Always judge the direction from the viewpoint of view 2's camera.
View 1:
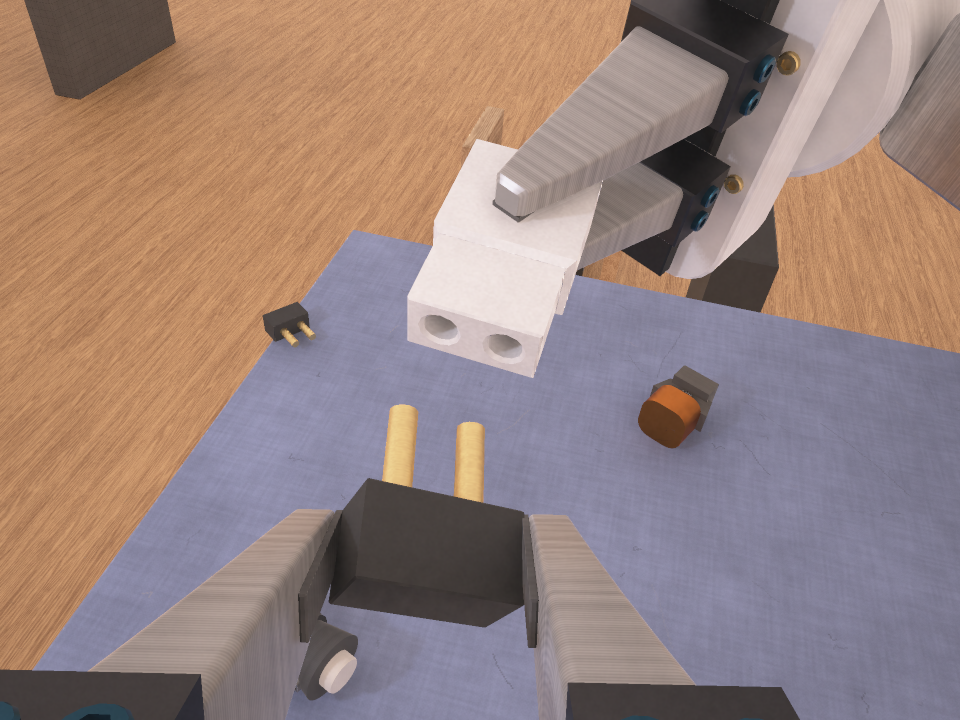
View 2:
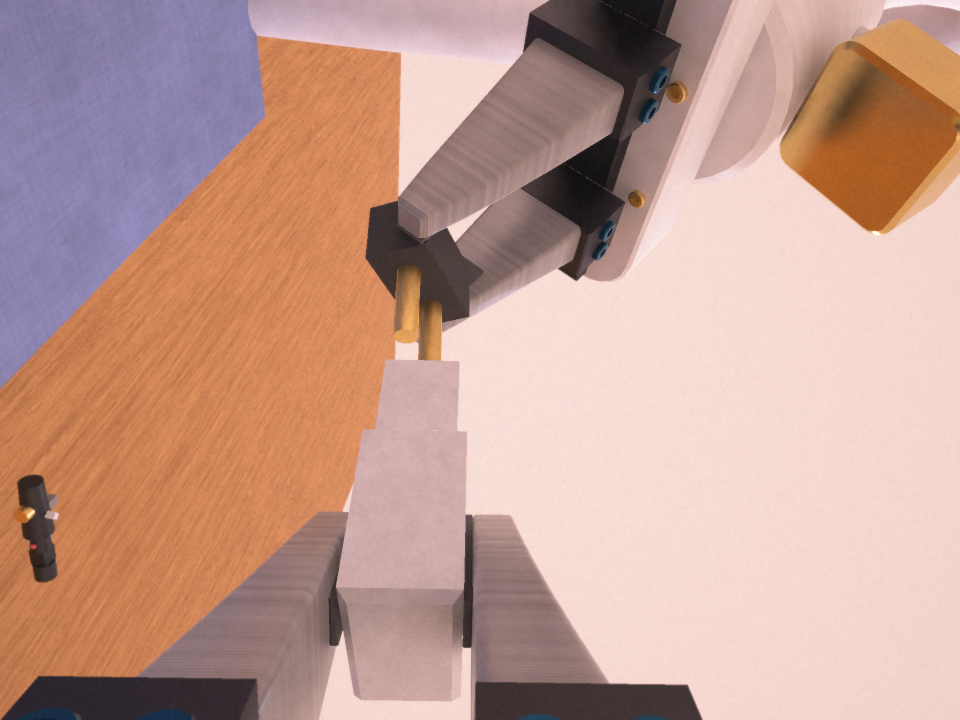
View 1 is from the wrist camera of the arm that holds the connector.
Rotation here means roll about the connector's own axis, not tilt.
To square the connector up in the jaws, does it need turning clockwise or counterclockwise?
clockwise
